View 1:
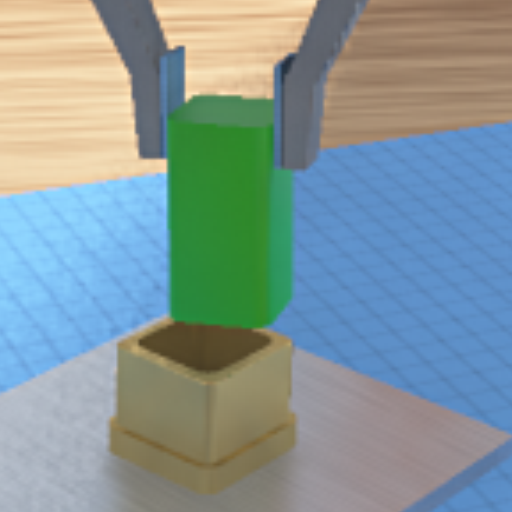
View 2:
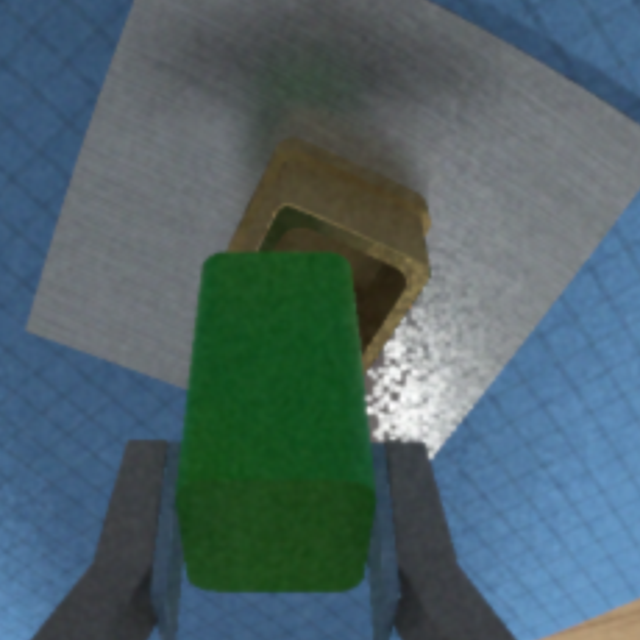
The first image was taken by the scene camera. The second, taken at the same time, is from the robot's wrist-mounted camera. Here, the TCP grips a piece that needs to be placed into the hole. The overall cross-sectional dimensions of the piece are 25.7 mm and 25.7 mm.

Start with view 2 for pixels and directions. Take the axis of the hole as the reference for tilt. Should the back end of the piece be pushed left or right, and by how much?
Left, 3.5°
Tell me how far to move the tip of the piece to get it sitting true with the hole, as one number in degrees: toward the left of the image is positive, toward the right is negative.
-3.5°
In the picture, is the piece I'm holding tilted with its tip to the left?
Yes
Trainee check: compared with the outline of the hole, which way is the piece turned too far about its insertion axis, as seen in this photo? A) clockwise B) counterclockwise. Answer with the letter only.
B
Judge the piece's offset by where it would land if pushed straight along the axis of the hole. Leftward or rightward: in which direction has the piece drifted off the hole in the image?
Leftward
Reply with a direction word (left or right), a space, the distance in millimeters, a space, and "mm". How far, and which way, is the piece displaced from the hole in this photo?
left 8.5 mm
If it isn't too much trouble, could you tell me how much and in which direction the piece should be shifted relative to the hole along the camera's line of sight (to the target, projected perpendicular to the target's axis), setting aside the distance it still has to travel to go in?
5.7 mm away from the camera
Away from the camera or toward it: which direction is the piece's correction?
Away from the camera.
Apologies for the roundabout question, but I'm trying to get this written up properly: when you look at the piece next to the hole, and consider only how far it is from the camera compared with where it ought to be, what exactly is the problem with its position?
It's too close to the camera
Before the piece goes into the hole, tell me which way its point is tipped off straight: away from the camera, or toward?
Toward
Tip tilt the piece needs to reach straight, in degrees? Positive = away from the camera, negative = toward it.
+4.8°
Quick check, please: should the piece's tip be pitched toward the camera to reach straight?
No
